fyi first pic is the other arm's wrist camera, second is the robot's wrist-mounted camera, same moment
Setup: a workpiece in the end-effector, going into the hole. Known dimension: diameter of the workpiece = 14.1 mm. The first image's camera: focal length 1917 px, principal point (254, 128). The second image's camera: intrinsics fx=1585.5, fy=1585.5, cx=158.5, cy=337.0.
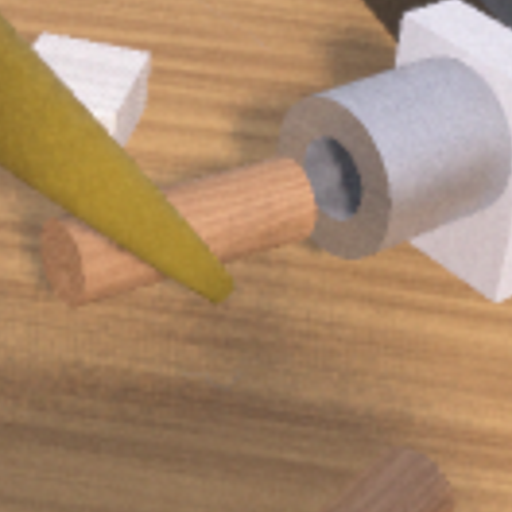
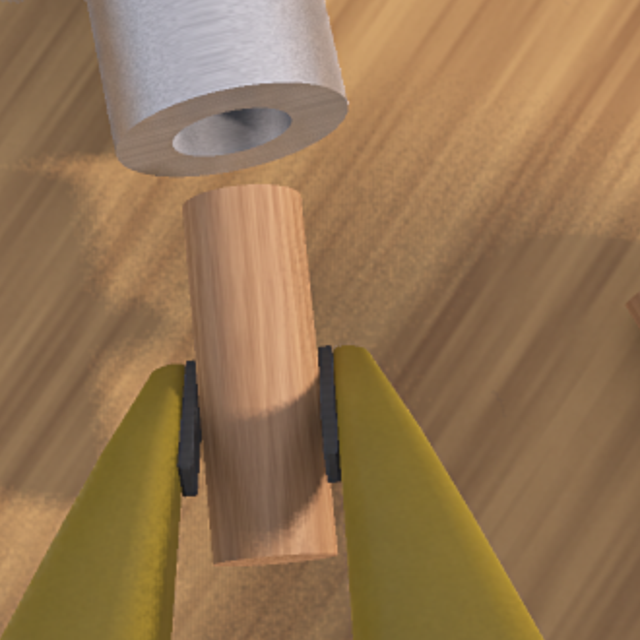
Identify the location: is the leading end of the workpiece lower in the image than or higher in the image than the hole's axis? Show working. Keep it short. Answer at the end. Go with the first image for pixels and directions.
Tip at (290, 198), hole at (332, 178)
Gap along the axis ≈ 8.2 mm
Pushed straight in, it lands at (328, 184)
Its miss has a component of 4.3 px toward the bottom of the picture
Scale that way ≈ 6.08 px/mm
Offset = 4.3 / 6.08 = 0.7 mm
So: Lower
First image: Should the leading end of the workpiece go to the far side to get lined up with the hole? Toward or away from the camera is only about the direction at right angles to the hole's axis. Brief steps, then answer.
The first image: tip at (290, 198), hole at (332, 178)
The second image: tip at (241, 202), hole at (232, 132)
Let g be the gap along the axis, d the offset away from the first image's camera, and s the offset downward in the first image
s ≈ 0.7 mm
In the first image it looks 7.5 mm out along the axis: 0.79 g + 0.61 d = 7.5
In the second image it looks -0.6 mm across the axis (right is positive): -0.72 d + 0.69 s = -0.6
Solving: g = 8.3 mm, d = 1.5 mm
So: No
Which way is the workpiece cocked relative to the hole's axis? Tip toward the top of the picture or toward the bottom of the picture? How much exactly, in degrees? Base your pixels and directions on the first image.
Down, 4 deg
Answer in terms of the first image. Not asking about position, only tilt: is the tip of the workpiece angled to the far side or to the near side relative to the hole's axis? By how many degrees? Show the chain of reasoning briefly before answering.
If it were straight, the workpiece would be seen about 54° from end-on
It's seen about 59° from end-on
Its tail end leans 59 - 54 = 5° to the far side, so its tip points to the near side
So: Near side, 5 deg
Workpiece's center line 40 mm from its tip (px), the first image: (73, 259)
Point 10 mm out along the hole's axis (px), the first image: (286, 195)
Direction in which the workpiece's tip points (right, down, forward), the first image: [0.83, -0.21, 0.51]
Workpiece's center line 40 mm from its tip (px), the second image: (273, 542)
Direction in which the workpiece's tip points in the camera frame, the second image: [-0.08, -0.97, 0.21]
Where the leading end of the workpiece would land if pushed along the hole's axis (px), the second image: (227, 138)
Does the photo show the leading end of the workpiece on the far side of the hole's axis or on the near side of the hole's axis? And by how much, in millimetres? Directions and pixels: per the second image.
Far side, 1.6 mm
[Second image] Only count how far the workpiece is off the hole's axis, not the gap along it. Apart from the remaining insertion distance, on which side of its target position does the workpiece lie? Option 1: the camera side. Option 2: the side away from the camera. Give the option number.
2
